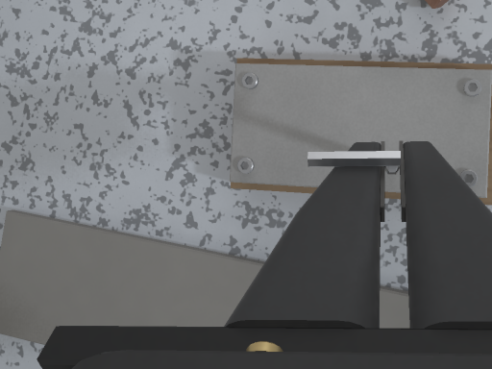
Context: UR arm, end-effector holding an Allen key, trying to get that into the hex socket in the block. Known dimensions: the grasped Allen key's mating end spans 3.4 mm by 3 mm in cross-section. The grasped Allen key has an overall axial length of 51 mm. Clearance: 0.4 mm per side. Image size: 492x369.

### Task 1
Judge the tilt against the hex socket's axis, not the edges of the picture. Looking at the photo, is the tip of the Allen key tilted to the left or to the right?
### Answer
To the left.
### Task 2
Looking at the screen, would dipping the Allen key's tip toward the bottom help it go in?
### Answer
No
